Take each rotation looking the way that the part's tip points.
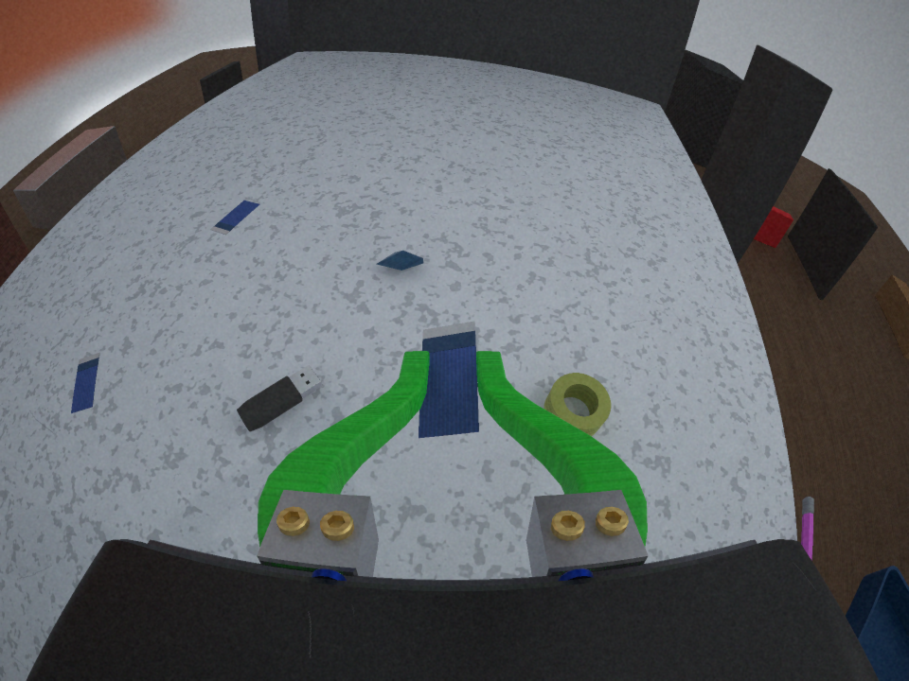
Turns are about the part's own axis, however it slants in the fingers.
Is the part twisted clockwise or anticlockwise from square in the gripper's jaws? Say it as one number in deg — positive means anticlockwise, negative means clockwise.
15.2

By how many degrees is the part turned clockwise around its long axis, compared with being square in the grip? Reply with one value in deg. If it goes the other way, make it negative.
-15.2
